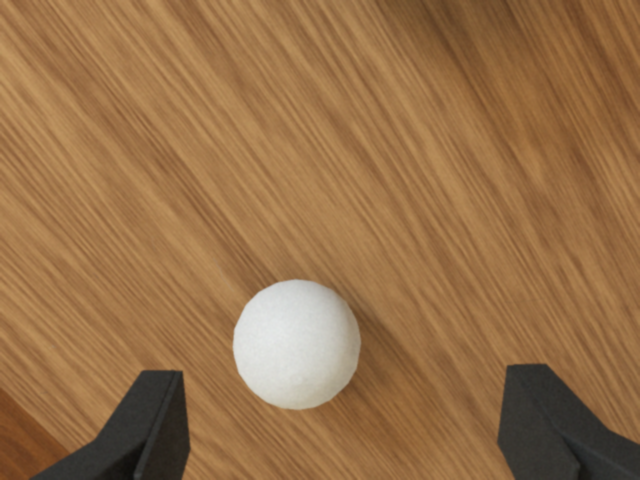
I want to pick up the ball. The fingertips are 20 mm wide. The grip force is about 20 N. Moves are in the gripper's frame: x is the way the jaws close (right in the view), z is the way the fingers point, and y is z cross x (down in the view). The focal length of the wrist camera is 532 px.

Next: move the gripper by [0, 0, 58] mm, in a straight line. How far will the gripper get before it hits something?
All the way

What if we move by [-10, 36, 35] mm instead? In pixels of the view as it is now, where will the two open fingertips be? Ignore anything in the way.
[190, 436] and [416, 432]

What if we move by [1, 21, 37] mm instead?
[222, 392] and [452, 388]

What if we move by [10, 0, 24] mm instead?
[244, 351] and [506, 346]

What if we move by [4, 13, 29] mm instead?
[229, 383] and [475, 379]

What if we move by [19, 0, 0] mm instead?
[273, 408] and [585, 402]

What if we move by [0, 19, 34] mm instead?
[217, 391] and [453, 387]
